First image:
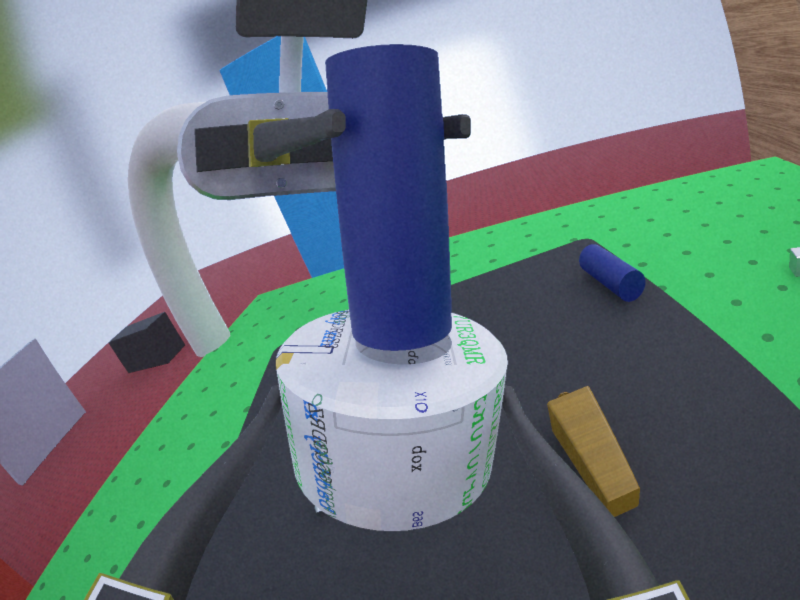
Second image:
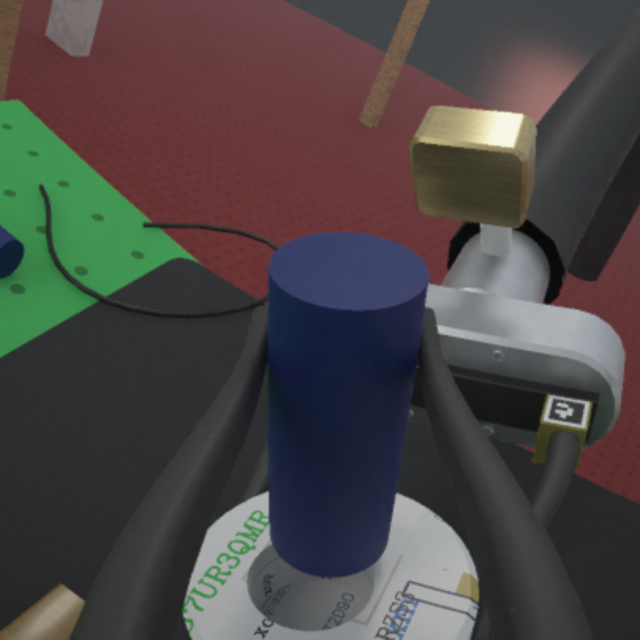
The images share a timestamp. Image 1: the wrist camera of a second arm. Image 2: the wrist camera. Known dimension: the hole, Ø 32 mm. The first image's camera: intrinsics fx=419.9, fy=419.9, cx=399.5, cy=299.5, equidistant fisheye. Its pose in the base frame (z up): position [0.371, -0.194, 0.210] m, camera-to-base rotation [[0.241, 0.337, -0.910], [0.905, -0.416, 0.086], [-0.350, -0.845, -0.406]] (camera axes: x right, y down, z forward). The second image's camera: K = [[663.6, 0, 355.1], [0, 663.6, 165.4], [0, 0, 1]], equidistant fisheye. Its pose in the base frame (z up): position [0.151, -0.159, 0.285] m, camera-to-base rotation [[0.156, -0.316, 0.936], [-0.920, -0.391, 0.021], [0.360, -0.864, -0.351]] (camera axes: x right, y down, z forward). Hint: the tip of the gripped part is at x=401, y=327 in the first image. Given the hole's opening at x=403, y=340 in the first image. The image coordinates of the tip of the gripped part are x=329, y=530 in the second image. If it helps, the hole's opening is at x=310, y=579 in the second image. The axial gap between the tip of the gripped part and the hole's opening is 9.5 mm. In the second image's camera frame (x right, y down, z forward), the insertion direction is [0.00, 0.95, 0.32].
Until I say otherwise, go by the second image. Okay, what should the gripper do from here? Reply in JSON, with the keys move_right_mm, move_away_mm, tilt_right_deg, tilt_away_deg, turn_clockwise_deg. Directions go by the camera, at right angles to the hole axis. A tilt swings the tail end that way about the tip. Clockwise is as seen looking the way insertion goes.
{"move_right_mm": -5.3, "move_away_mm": -8.8, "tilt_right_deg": -4, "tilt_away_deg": 2, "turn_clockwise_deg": 0}
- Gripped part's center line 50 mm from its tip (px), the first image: x=389, y=156
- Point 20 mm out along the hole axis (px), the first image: x=403, y=283
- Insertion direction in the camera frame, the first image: [0.00, 0.94, 0.35]
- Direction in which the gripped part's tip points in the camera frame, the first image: [0.07, 0.93, 0.35]
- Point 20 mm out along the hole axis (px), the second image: x=307, y=531
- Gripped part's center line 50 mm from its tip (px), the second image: x=340, y=381
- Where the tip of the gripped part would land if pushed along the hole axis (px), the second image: x=329, y=553
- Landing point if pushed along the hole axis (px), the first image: x=401, y=355
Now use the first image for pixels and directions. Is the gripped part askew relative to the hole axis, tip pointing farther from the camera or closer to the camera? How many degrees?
Farther, 0.3°
